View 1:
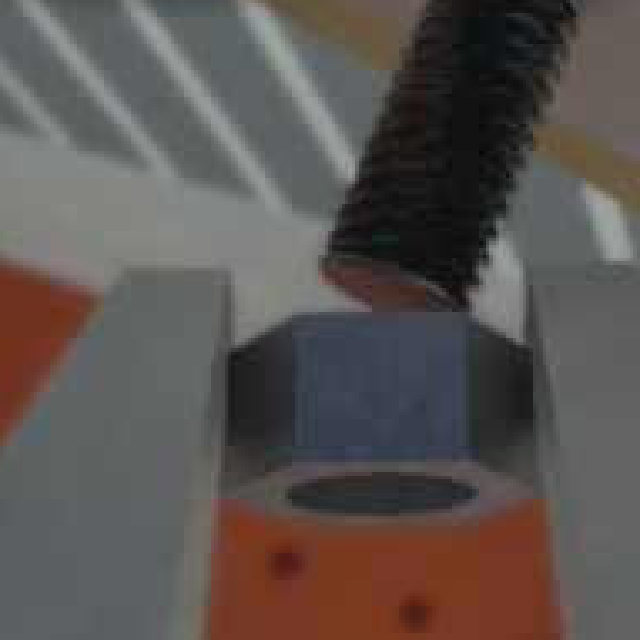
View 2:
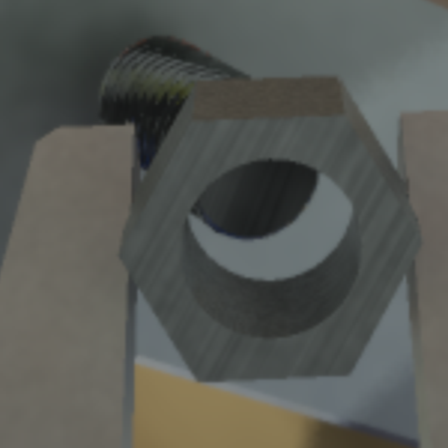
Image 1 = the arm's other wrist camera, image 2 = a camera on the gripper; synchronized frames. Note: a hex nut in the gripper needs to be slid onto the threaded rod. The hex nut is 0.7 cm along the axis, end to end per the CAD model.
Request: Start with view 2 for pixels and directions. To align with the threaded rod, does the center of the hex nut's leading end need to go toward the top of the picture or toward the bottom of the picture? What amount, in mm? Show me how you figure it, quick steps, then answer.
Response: Leading end at [270, 197], threaded rod at [258, 168]
Gap along the axis ≈ 2.8 mm
Pushed straight on, it lands at [250, 183]
Its miss has a component of 13.0 px toward the bottom of the picture
Scale that way ≈ 18.66 px/mm
Offset = 13.0 / 18.66 = 0.7 mm
So: 0.7 mm up
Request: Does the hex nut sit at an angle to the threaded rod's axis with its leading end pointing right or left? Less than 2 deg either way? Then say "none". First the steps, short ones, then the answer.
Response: Leading end at [270, 197]
10 mm back along its center line: [272, 276]
If it were straight, that would be at [350, 256]
The difference has a component of 73.2 px left
At about 19.78 px/mm, that's 73.2 / 19.78 = 3.7 mm
Its back end leans asin(3.7 / 10) = 22° that way, so its leading end points right
So: right
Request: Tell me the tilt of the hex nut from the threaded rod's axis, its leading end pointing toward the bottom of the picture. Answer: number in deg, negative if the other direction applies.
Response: -3
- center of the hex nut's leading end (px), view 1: [378, 350]
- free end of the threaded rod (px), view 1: [390, 297]
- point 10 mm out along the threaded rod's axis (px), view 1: [312, 494]
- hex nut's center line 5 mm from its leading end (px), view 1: [380, 456]
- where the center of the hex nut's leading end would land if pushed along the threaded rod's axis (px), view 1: [399, 296]
